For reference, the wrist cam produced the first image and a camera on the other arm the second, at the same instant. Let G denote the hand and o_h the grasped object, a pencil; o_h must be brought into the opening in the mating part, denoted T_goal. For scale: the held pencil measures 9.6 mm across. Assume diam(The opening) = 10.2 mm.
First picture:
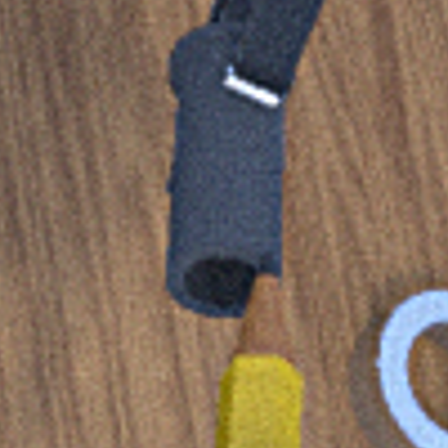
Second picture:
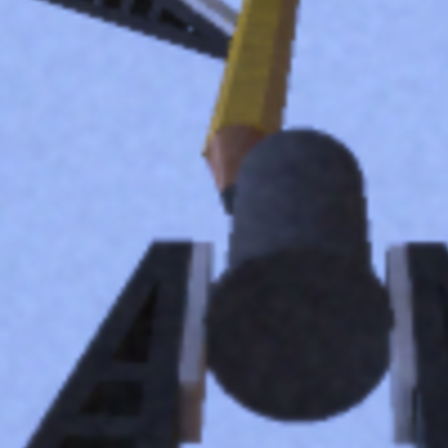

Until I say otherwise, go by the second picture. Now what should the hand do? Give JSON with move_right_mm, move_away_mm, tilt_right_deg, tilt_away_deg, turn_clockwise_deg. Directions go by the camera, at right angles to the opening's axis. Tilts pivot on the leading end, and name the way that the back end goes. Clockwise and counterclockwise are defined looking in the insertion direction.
{"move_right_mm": 7.8, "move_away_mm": -3.2, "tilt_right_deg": -2, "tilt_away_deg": 2, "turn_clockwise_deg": 0}
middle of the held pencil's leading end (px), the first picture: (269, 252)
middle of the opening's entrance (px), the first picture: (223, 283)
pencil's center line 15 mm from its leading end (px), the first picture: (263, 349)
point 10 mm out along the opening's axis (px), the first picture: (221, 345)
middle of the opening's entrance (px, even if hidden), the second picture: (300, 189)
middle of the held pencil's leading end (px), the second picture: (229, 211)
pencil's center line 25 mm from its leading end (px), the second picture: (243, 139)
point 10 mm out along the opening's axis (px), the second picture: (300, 161)
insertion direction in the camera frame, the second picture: [-0.01, 0.29, -0.96]
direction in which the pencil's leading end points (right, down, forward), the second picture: [-0.04, 0.31, -0.95]
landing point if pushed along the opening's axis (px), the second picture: (229, 211)
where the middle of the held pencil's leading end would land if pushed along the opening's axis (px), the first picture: (269, 251)
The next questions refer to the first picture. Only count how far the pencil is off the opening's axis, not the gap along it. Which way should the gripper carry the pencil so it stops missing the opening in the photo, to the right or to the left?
It should carry it to the left.
